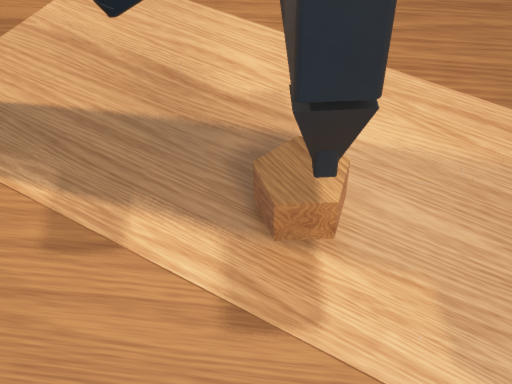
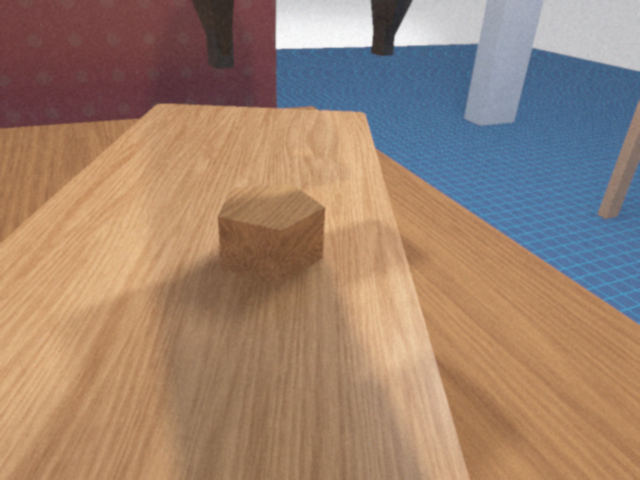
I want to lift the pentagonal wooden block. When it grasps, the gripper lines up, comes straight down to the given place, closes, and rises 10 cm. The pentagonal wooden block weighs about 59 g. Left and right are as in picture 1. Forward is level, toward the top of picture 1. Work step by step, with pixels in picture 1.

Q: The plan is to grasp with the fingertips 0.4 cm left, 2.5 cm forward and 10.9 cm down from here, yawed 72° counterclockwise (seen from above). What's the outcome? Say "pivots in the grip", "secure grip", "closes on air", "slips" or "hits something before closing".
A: Open fingertips: (230, 187) and (367, 213)
Their height above the table: 0.9 cm
Way in: clear.
The fingers overlap it by 2.7 cm from their tips.
Width at the pads: 6.0 cm
Once gripped, the pads press on it head-on.
Weight: about 59 g
Center of mass: (301, 190), 0.5 cm horizontally from the middle of where it's gripped
The pads can hold that.
Answer: secure grip
